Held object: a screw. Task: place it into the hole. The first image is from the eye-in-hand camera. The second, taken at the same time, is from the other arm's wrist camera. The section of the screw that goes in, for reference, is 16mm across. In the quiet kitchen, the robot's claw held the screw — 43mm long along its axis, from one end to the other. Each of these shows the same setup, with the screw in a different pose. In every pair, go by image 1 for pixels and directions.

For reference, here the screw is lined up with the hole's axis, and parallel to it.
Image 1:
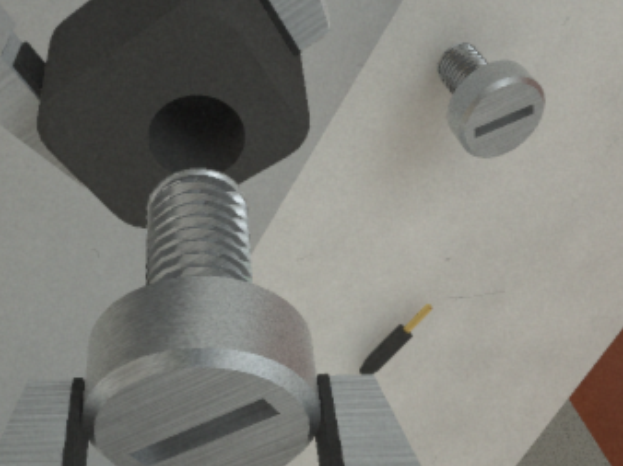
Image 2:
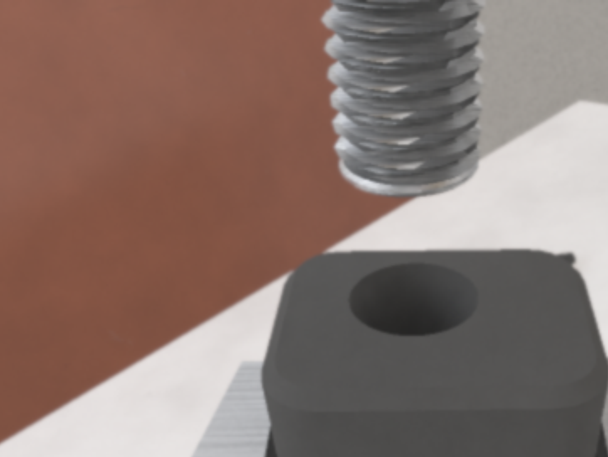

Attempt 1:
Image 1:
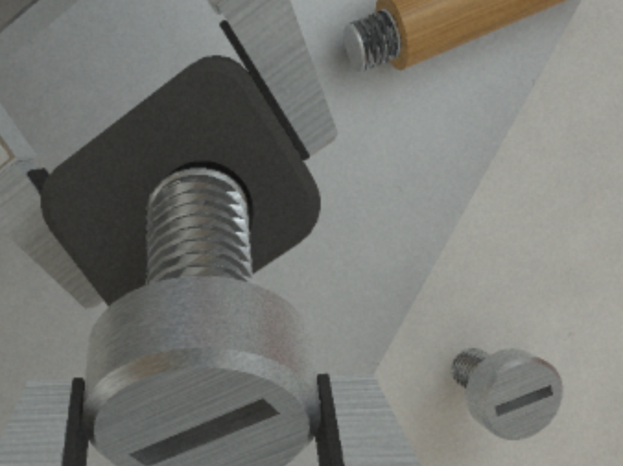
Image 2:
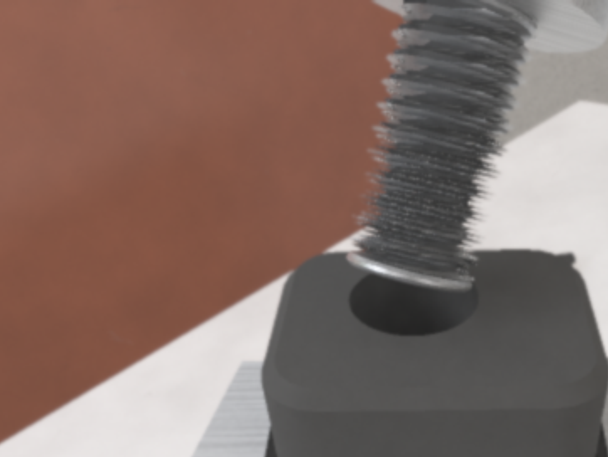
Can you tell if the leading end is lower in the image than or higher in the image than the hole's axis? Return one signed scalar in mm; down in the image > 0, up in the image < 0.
-1.8
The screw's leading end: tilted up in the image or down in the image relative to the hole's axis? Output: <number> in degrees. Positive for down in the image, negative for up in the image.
-29.9
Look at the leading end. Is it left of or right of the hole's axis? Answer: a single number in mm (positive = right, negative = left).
-0.7

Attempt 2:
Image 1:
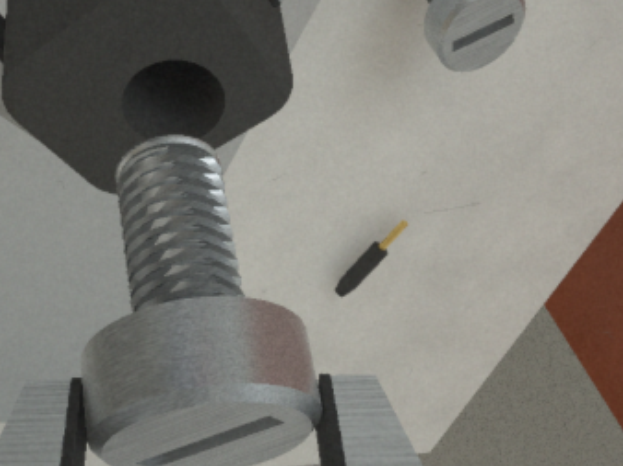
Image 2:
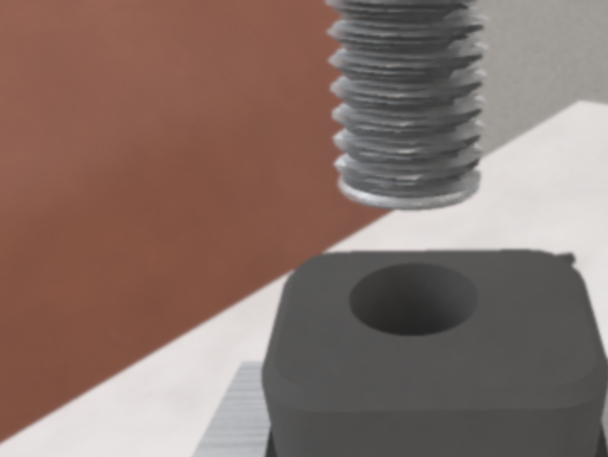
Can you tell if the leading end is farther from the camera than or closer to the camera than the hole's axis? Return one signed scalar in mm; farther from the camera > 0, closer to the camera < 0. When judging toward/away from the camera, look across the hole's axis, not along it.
-2.4
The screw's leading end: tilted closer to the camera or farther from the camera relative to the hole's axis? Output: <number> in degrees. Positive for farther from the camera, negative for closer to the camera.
-7.4
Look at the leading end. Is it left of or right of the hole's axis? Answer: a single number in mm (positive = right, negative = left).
-1.6

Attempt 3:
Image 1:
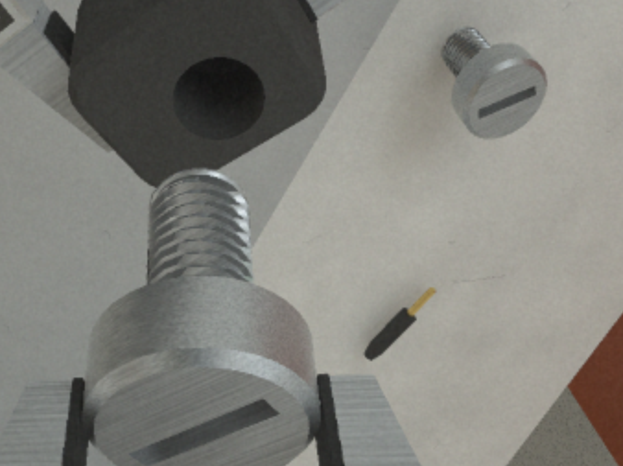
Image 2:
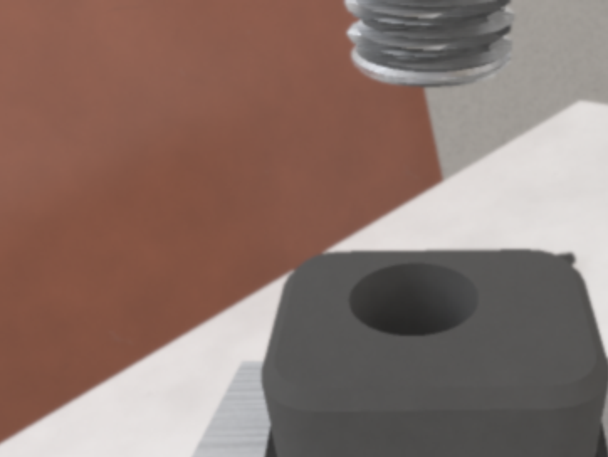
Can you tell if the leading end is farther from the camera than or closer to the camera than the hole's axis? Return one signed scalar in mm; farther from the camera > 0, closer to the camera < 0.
-1.1
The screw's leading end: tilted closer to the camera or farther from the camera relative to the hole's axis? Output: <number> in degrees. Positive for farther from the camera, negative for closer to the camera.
0.0
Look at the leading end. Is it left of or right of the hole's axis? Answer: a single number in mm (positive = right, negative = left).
-3.8
